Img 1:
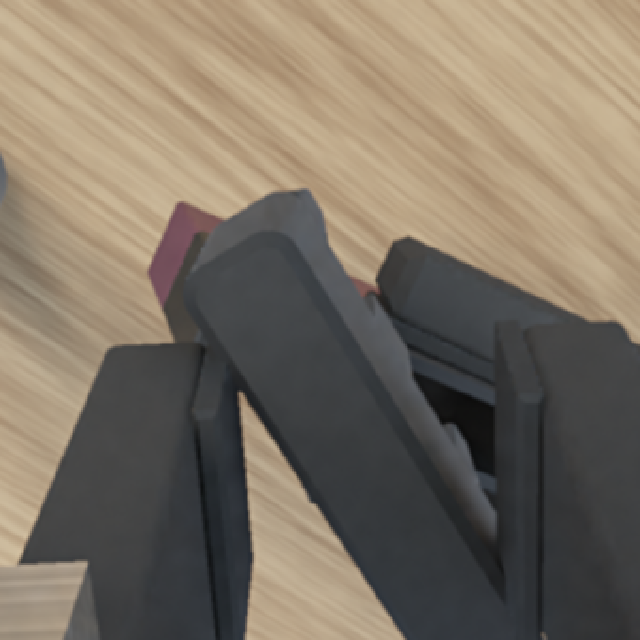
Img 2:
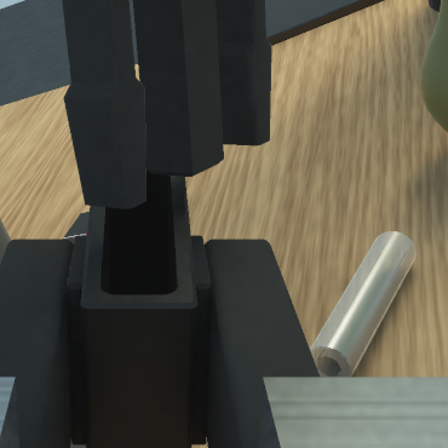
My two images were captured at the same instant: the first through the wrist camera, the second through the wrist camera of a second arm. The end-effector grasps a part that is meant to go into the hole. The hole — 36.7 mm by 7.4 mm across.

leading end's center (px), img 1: x=365, y=335
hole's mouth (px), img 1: x=379, y=394
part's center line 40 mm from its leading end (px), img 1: x=372, y=465
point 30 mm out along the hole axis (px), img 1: x=460, y=491
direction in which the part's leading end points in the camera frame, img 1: [-0.01, -0.32, 0.95]
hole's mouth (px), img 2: x=139, y=207
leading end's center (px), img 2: x=186, y=169
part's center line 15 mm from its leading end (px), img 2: x=176, y=31
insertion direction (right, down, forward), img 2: [0.00, 0.84, 0.55]
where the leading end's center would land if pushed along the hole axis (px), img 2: x=185, y=188
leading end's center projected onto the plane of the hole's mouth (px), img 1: x=360, y=330
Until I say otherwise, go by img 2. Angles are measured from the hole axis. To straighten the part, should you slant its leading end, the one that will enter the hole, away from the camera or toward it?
away
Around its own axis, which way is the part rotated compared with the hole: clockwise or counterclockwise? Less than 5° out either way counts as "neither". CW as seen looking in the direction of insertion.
clockwise
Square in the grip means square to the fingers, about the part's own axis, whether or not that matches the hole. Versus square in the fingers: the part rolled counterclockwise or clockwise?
counterclockwise
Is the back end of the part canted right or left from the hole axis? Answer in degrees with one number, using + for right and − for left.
-5
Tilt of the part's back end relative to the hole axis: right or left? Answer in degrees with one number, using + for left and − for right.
+5
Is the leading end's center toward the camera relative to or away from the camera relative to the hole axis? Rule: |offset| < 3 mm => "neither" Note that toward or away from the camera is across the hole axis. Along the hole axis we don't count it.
away
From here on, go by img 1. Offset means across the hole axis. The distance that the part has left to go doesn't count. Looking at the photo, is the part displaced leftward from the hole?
Yes
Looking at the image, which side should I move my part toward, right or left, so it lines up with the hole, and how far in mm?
Right, 2.1 mm
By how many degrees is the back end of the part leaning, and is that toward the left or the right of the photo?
12°, toward the left.
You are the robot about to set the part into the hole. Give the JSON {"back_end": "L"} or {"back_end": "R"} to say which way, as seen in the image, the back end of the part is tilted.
{"back_end": "L"}
